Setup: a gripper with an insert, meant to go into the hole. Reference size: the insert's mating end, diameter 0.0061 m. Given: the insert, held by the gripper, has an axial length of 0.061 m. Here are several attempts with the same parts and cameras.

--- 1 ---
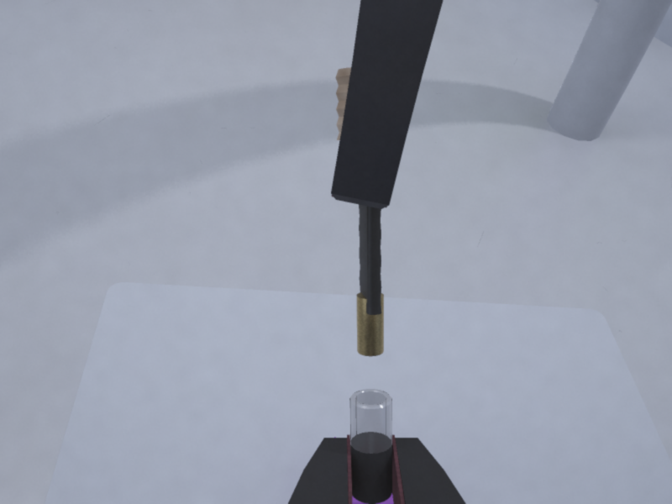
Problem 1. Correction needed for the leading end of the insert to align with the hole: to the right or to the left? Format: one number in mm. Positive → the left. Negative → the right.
0.0

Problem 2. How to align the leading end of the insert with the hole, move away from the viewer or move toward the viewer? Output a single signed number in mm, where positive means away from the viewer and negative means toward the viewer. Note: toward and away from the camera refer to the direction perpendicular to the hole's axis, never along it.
0.0
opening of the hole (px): [370, 397]

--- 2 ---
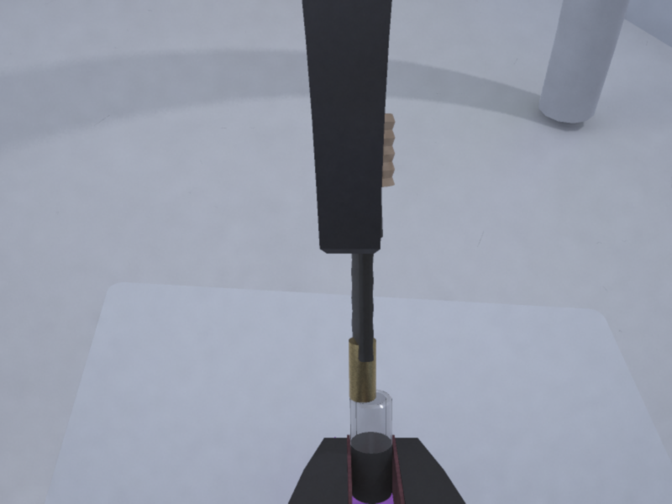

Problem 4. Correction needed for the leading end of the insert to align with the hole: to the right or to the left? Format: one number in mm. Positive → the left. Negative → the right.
-1.8

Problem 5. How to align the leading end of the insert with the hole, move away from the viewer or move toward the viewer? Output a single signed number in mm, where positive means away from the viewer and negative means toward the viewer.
4.2
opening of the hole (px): [370, 397]

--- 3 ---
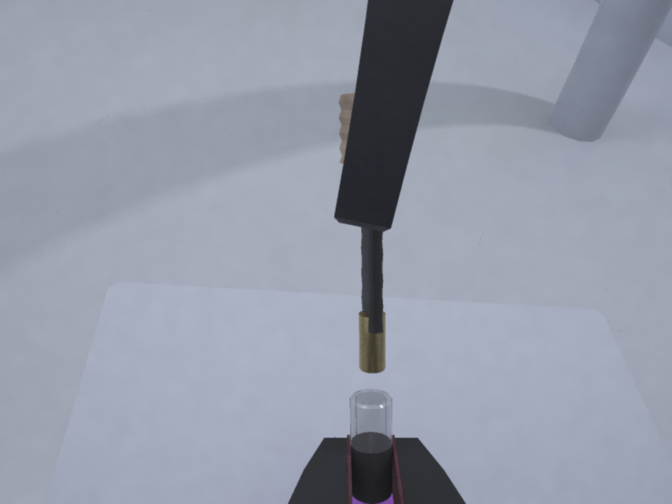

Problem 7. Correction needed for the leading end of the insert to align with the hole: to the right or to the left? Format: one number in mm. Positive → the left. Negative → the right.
0.4

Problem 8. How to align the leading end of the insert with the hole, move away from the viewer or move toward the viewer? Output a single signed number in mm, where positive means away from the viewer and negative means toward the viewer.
-2.0
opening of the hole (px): [370, 397]

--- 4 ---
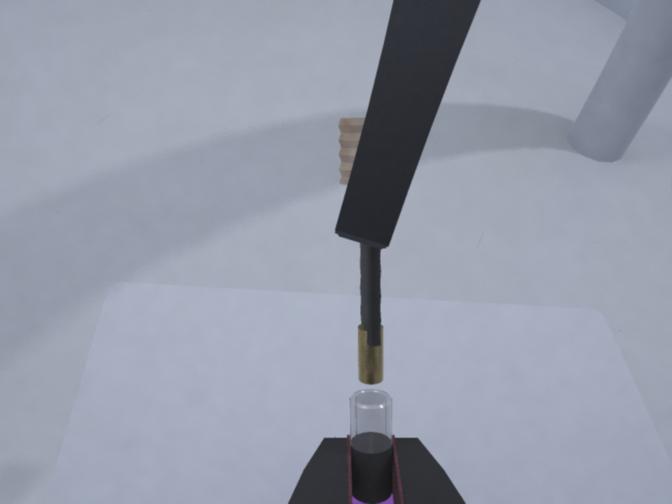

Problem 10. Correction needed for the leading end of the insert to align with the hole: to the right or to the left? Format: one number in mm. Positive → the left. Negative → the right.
0.0

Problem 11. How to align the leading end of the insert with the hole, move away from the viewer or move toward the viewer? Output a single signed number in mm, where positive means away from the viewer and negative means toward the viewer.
-6.5
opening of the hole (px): [370, 397]

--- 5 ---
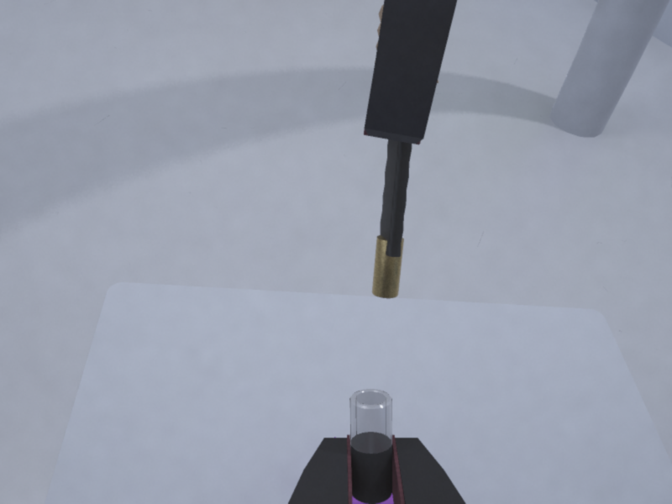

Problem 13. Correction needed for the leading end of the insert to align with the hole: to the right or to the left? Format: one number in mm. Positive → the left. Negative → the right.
3.3

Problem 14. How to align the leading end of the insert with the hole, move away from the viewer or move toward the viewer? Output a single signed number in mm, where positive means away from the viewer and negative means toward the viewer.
-4.3
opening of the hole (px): [370, 397]

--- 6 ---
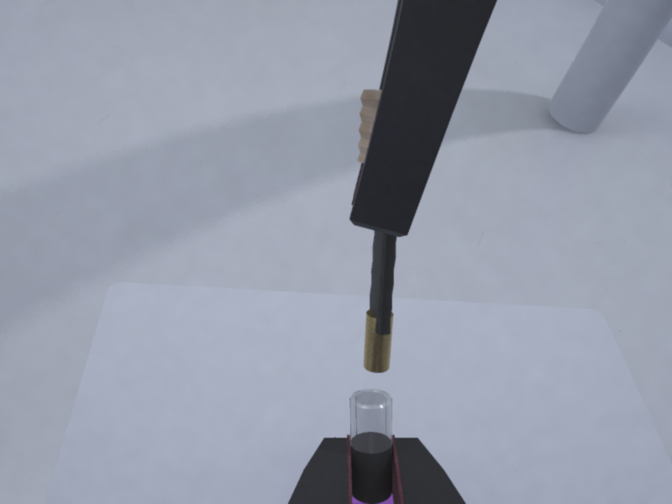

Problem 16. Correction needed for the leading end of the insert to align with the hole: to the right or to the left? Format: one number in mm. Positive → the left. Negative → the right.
1.3

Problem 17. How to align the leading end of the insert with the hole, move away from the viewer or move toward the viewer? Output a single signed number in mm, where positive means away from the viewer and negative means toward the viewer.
-1.5
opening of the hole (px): [370, 397]

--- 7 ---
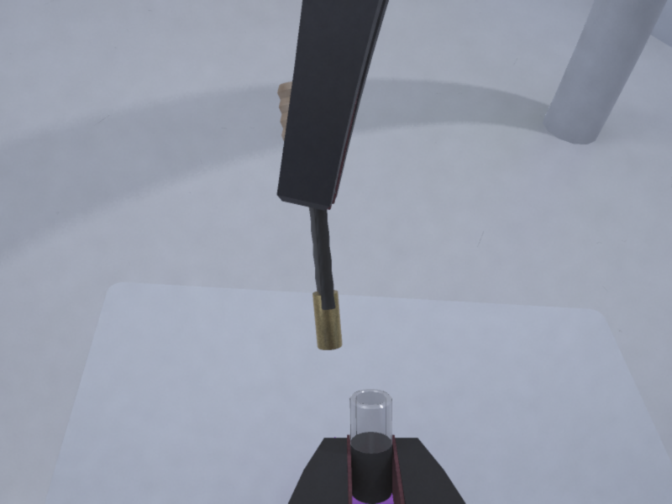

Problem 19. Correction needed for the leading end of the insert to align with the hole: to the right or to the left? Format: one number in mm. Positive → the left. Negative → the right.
-9.4

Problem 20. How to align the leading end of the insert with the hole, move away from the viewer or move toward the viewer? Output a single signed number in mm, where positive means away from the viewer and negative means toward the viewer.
-7.7
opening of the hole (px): [370, 397]
